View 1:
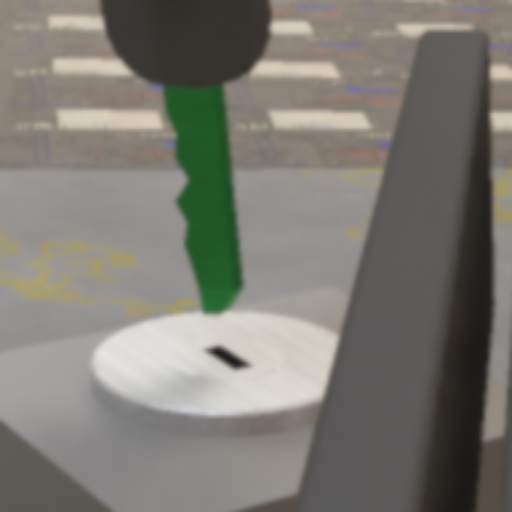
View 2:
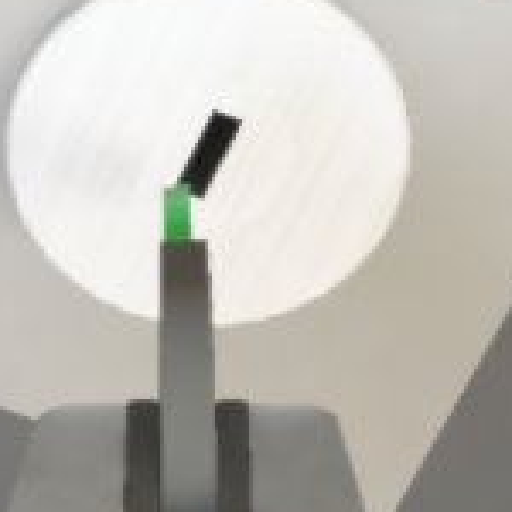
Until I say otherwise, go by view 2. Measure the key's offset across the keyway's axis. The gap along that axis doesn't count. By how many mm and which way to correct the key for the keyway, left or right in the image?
2.5 mm right
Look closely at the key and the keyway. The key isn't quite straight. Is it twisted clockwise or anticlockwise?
anticlockwise
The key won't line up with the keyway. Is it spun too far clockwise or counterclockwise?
It's spun 24° too far counterclockwise.
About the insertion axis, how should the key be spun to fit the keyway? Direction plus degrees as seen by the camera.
CW 24°
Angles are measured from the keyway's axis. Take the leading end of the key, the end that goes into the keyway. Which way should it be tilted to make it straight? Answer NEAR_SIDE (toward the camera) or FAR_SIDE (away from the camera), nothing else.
NEAR_SIDE
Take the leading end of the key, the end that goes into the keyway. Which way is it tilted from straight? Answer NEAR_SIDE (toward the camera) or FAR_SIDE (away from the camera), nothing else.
FAR_SIDE
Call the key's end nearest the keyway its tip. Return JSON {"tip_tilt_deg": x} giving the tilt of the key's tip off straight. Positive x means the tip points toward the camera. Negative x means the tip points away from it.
{"tip_tilt_deg": -9}
